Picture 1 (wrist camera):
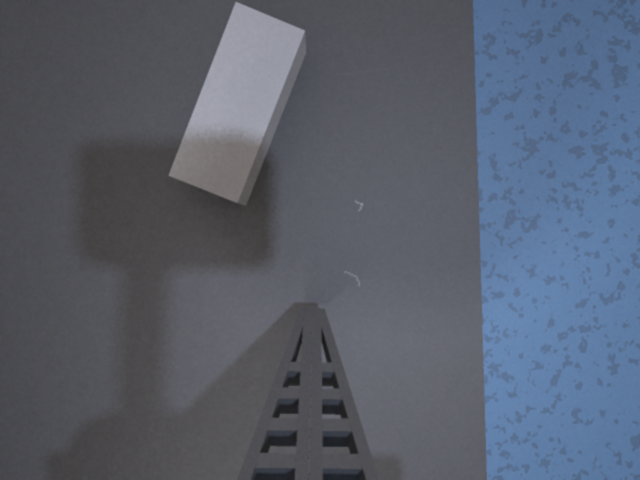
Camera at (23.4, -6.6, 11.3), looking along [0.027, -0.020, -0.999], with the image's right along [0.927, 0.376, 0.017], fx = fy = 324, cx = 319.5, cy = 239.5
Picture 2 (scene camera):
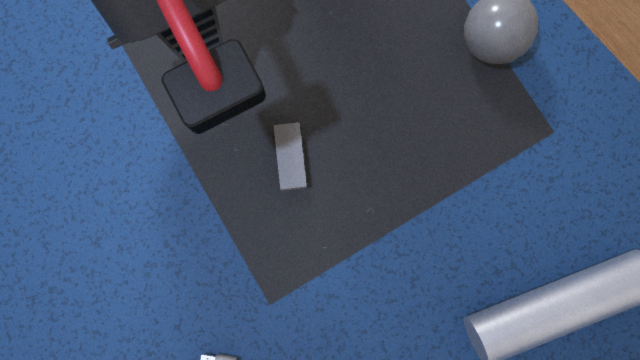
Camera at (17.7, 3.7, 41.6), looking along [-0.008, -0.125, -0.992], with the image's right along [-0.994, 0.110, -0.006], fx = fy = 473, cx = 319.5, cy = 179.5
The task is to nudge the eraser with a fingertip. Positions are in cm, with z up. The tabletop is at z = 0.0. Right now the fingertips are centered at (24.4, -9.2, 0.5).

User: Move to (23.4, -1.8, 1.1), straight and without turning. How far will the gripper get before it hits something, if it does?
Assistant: All the way

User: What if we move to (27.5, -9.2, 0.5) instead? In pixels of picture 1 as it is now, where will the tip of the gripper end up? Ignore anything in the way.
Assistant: (398, 348)
